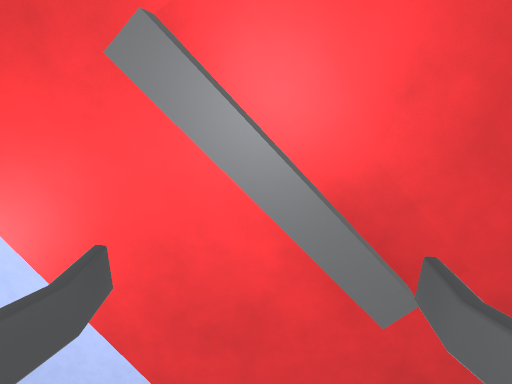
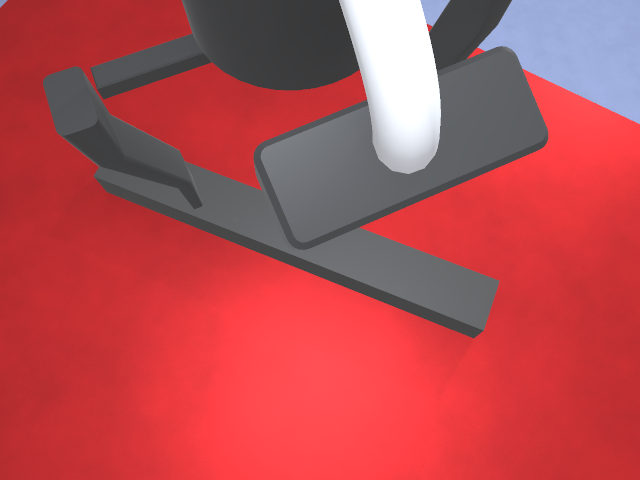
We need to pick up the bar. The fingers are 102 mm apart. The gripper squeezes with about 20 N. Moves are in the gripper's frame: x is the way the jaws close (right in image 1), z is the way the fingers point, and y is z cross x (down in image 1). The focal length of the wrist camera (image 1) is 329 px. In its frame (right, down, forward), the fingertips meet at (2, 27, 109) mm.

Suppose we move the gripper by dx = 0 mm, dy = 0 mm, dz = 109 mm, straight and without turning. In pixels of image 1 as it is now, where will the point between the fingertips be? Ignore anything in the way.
(265, 175)

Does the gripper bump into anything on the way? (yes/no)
no

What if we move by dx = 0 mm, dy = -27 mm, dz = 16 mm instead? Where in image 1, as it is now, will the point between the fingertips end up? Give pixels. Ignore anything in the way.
(265, 182)

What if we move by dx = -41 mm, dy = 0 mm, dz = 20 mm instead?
(158, 239)

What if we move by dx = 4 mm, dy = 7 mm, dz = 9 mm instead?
(272, 276)

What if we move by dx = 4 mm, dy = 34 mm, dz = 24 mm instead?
(271, 309)
